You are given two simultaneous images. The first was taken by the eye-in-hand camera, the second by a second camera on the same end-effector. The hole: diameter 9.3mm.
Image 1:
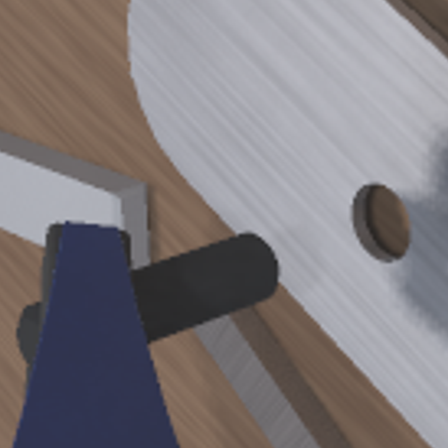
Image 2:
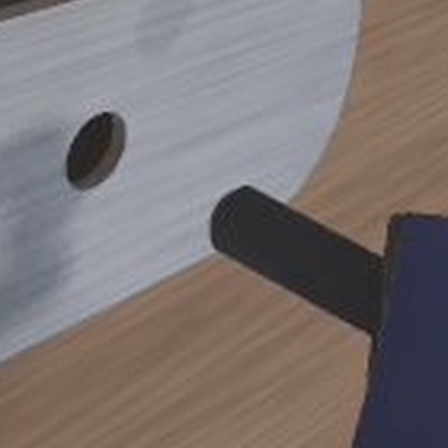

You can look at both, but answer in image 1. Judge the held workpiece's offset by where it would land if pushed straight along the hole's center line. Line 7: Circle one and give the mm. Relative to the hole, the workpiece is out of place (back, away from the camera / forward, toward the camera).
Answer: Back, away from the camera, 1 mm
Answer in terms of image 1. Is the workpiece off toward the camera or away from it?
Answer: away
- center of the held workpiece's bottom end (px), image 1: (262, 263)
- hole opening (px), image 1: (380, 222)
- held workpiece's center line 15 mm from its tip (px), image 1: (152, 302)
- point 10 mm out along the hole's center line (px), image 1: (316, 245)
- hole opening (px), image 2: (96, 151)
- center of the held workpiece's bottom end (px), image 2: (226, 214)
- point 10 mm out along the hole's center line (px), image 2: (168, 190)
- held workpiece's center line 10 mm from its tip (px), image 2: (302, 255)
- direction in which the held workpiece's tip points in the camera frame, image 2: [-0.84, -0.45, 0.29]
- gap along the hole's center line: 17 mm
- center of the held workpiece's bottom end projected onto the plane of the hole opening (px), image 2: (100, 145)
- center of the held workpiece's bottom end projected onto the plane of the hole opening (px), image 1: (376, 223)
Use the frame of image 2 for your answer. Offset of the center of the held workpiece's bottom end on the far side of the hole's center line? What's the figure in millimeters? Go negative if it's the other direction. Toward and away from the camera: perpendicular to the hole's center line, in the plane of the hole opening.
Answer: 0
